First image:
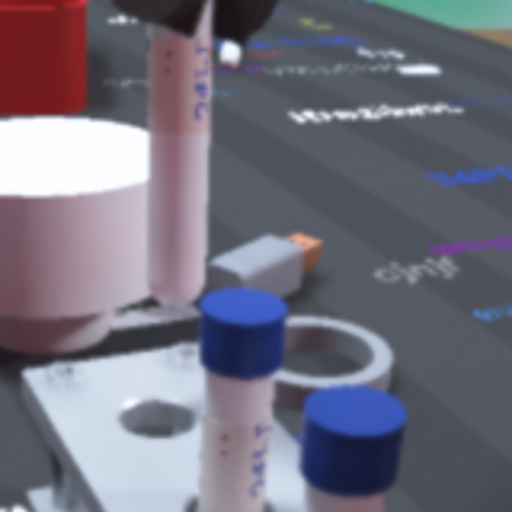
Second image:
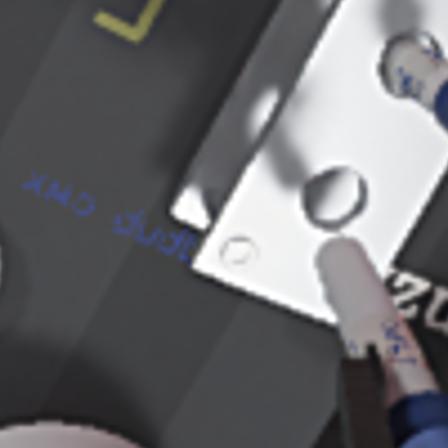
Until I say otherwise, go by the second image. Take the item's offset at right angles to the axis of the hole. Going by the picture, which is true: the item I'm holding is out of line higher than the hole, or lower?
lower
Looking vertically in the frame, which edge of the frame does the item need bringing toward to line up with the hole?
The top edge
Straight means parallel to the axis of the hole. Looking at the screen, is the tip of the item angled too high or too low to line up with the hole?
Too high
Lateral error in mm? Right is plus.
-5 mm
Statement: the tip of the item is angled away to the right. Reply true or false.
true
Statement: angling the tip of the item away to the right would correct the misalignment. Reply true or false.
false
